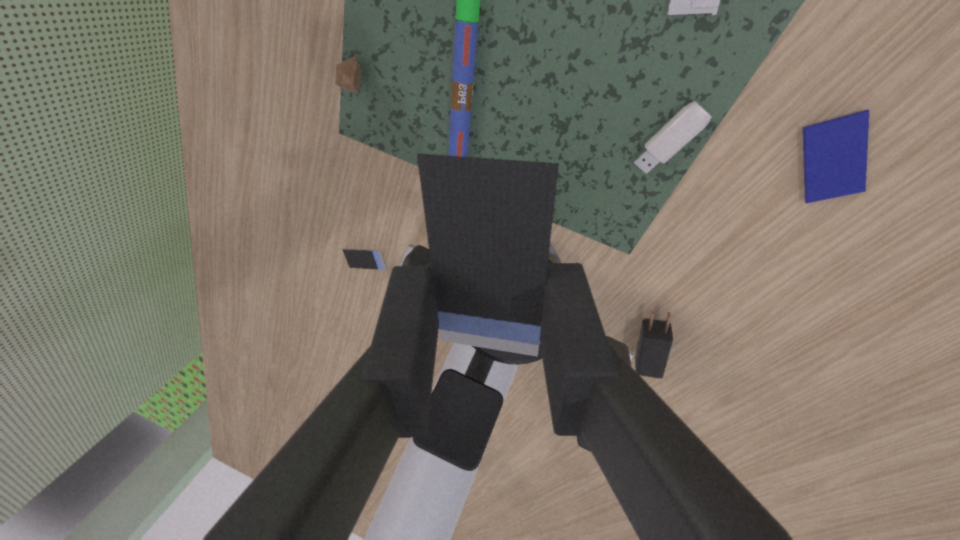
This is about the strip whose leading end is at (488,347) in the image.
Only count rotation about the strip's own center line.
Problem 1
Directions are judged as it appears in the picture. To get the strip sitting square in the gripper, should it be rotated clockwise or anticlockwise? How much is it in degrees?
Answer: 12.8 degrees anticlockwise

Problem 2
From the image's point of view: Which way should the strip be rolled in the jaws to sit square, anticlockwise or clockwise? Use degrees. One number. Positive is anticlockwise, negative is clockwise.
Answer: 12.8

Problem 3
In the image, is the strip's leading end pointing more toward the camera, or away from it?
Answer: Away
